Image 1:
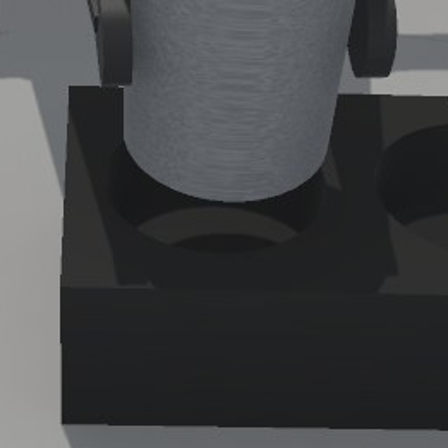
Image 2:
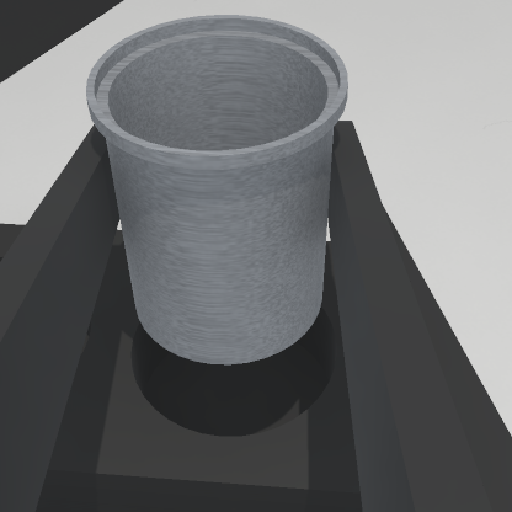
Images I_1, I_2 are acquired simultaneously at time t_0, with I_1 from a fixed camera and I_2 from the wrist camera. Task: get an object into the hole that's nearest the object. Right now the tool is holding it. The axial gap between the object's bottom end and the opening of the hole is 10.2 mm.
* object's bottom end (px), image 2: [228, 291]
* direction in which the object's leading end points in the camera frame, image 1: [-0.06, 0.65, 0.75]

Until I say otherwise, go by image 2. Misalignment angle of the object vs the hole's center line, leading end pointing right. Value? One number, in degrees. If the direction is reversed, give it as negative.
0

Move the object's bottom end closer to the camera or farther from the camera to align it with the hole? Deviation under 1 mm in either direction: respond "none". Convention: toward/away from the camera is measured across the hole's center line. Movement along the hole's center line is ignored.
closer

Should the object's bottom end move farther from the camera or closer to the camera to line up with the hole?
closer

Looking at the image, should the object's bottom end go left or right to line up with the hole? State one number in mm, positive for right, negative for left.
+0.3

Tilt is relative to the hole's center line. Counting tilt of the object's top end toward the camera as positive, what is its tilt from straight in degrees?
-3°

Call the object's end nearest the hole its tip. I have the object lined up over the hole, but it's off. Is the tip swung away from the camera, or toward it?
Toward the camera.
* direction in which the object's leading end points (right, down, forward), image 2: [0.01, 0.80, 0.60]
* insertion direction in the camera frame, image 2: [0.01, 0.76, 0.65]
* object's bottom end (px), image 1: [225, 133]
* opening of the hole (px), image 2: [234, 345]
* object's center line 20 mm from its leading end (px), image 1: [237, 12]
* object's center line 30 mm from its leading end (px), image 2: [220, 133]
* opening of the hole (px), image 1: [215, 181]
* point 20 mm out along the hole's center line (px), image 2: [228, 259]
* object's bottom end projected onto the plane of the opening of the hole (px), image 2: [231, 333]
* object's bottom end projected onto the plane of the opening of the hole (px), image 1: [220, 191]
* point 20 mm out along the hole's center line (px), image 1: [224, 63]
